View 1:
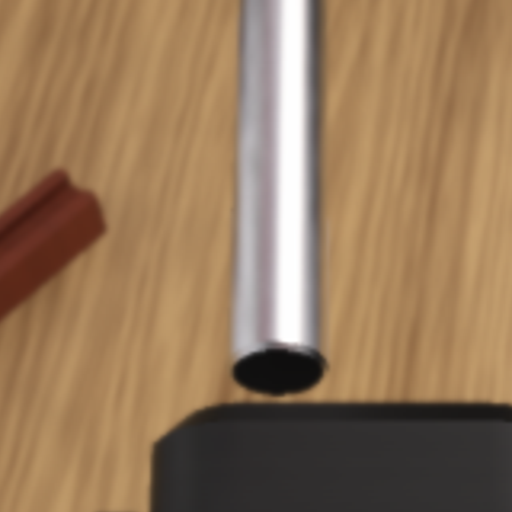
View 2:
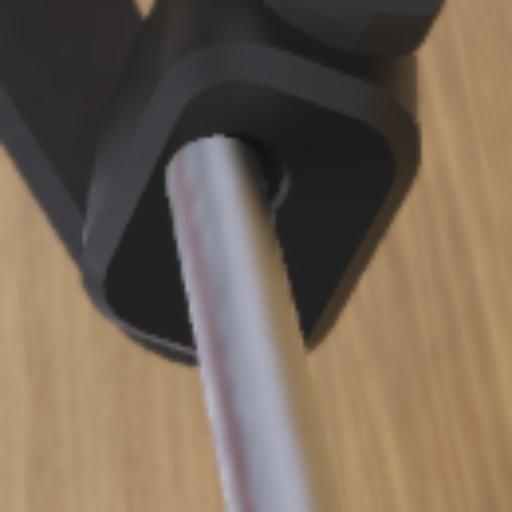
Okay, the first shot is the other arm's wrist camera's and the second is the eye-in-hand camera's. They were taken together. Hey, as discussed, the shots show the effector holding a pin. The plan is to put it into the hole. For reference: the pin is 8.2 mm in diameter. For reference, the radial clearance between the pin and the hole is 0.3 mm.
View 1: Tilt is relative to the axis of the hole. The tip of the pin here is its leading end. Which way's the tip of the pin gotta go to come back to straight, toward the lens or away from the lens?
Away

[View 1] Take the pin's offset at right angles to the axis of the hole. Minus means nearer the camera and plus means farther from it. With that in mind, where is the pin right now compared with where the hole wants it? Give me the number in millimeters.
-2.6 mm

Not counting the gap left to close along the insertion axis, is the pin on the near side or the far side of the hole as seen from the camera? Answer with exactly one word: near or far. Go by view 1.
near

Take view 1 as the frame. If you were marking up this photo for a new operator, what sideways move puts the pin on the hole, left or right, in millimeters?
Right, 2.6 mm

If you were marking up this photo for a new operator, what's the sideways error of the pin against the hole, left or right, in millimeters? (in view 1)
Left, 2.6 mm

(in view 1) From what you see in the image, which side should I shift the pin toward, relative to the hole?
The right
